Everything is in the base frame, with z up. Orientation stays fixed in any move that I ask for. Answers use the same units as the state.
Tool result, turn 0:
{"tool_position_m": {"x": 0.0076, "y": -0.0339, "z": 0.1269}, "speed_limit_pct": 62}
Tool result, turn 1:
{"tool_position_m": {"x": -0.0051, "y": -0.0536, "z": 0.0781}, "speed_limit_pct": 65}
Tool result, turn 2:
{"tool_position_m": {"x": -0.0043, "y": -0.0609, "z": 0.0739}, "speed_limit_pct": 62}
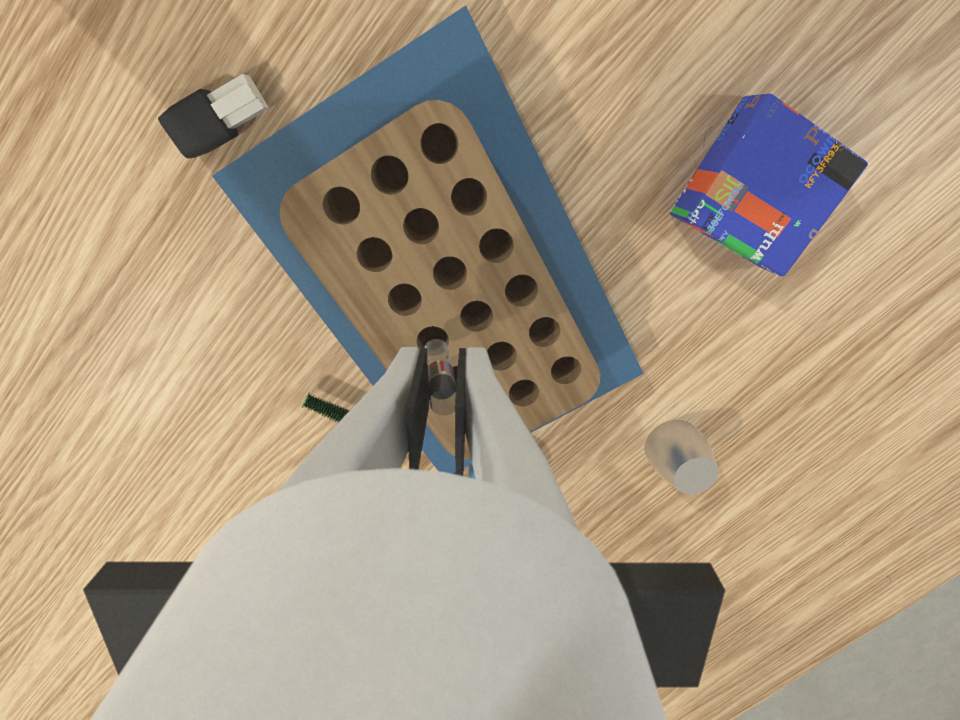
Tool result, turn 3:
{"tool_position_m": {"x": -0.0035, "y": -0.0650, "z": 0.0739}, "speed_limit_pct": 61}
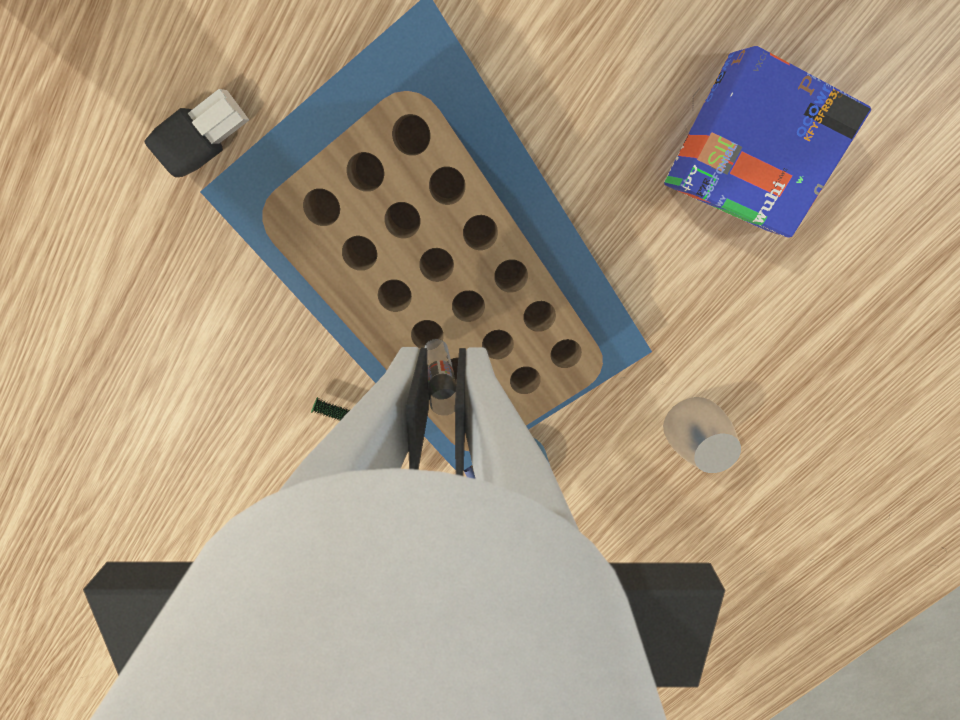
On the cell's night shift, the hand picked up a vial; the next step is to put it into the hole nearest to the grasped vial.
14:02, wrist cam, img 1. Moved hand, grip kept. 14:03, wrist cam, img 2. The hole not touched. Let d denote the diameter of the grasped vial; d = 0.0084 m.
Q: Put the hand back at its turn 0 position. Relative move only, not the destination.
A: {"x": 0.0111, "y": 0.0311, "z": 0.0530}
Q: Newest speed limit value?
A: 61%
